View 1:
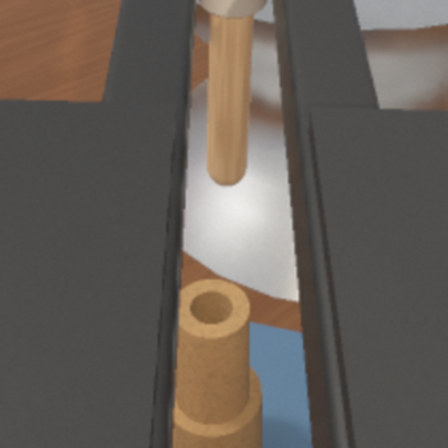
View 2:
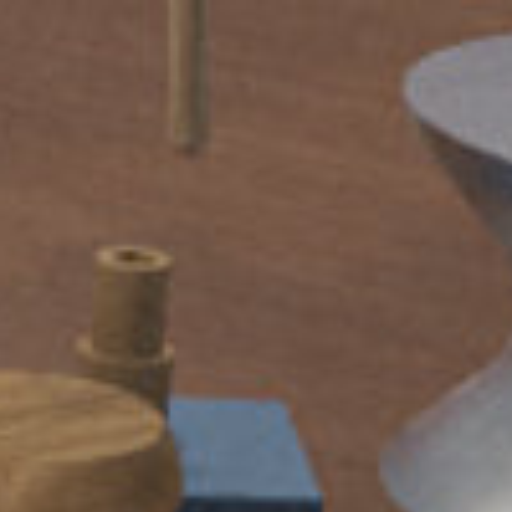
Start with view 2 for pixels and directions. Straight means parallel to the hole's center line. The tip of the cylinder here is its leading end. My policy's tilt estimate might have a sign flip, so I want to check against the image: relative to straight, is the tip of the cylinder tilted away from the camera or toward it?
The tip is tilted away from the camera.
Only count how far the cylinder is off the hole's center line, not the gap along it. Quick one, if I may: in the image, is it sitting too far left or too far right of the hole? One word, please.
right
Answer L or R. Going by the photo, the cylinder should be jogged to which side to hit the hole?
L
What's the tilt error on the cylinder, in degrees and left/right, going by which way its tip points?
6° right
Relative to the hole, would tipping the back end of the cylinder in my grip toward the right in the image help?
Yes
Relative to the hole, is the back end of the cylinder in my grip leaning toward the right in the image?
No
